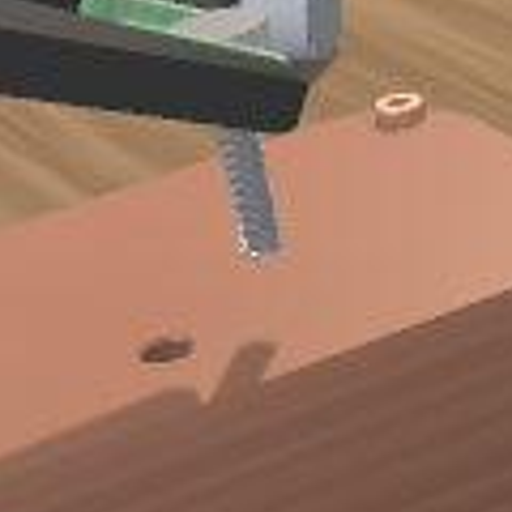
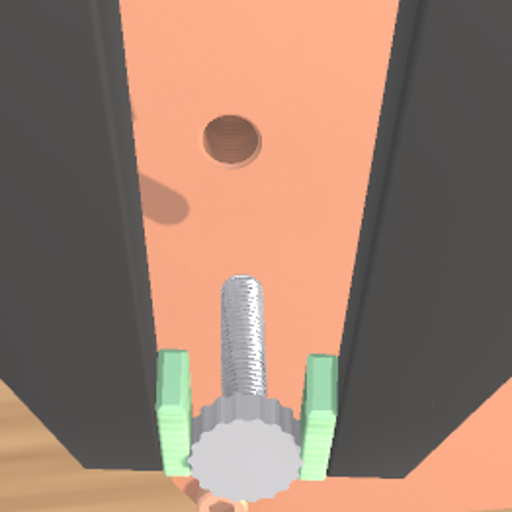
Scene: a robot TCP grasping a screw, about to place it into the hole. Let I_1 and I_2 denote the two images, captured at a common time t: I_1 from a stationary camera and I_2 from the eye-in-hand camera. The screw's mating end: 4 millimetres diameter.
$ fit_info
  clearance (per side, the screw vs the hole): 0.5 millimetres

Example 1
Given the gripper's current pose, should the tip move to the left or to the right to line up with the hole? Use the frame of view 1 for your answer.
Left
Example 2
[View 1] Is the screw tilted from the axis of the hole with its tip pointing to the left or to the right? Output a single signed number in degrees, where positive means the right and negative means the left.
1
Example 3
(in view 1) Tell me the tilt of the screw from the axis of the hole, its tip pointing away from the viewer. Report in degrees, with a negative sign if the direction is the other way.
-1
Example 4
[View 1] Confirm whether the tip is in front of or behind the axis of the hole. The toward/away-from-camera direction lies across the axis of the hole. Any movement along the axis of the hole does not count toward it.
Behind
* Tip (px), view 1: (262, 249)
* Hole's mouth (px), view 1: (166, 349)
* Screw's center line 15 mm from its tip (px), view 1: (231, 102)
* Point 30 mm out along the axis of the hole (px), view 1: (103, 50)
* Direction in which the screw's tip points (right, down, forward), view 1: [0.13, 0.89, 0.43]
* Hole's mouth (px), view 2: (230, 142)
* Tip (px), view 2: (241, 290)
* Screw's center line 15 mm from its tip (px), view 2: (244, 400)
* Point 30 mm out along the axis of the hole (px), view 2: (222, 367)
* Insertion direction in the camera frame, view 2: [0.01, -0.78, 0.63]
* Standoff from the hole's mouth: 6.6 mm
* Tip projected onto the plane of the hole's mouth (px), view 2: (242, 245)
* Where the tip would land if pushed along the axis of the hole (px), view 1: (274, 312)
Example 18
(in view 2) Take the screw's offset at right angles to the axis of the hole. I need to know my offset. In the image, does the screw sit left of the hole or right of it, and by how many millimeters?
Right of it, 1.4 mm
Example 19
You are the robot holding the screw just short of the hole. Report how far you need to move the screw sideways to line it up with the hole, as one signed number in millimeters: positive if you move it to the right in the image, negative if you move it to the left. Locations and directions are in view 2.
-1.4 mm
